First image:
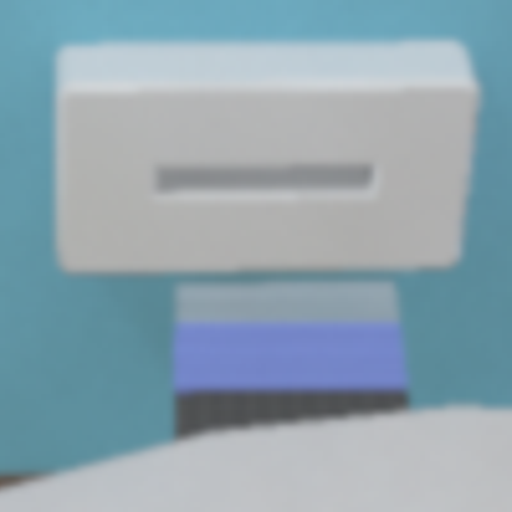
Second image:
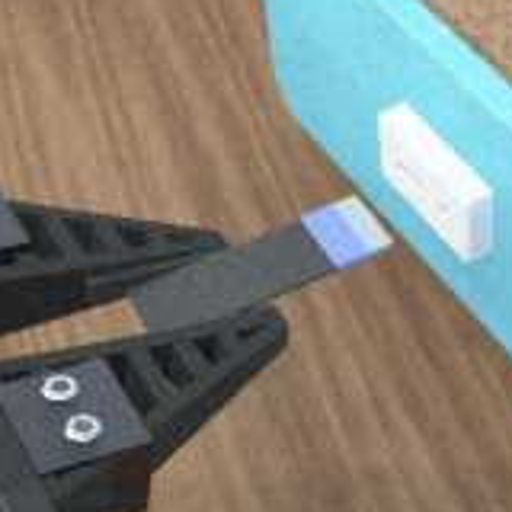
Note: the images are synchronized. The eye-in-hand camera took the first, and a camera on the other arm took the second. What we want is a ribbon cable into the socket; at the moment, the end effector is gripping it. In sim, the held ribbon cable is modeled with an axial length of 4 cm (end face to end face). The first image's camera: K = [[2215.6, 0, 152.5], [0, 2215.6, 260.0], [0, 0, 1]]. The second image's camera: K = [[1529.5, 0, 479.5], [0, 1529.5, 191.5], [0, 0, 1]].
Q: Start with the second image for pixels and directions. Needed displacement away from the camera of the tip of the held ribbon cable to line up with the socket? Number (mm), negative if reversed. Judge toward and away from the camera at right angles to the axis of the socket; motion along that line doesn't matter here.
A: -1.0

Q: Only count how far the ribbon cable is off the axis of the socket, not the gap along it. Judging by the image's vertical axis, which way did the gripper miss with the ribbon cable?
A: Down

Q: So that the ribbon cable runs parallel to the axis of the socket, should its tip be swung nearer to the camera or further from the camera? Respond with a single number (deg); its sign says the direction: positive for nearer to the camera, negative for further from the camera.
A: -2

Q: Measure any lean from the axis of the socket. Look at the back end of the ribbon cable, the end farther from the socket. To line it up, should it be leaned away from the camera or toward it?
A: Toward it

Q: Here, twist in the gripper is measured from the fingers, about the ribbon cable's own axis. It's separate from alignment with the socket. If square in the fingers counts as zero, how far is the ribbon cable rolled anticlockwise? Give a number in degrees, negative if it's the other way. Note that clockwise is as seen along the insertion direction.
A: 0

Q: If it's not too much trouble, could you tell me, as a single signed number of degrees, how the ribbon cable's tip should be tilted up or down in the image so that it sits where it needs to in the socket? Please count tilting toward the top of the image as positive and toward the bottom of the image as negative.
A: +3°
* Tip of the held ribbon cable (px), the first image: [284, 290]
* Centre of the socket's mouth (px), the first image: [265, 182]
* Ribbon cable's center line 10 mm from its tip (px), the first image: [290, 394]
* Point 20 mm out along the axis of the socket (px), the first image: [299, 378]
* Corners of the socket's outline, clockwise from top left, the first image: [156, 170], [374, 168], [372, 193], [155, 196]
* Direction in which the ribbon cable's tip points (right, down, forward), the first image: [0.01, -0.57, 0.82]
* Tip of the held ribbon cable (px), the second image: [374, 220]
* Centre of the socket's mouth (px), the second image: [421, 188]
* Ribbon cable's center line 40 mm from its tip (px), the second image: [141, 319]
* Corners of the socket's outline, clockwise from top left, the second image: [398, 160], [445, 209], [445, 217], [399, 168]
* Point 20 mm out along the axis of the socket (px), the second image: [316, 240]
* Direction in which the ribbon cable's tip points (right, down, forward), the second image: [0.86, -0.37, 0.36]
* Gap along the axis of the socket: 9.5 mm
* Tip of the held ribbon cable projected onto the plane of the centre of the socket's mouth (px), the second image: [423, 196]
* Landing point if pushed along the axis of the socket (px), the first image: [269, 203]
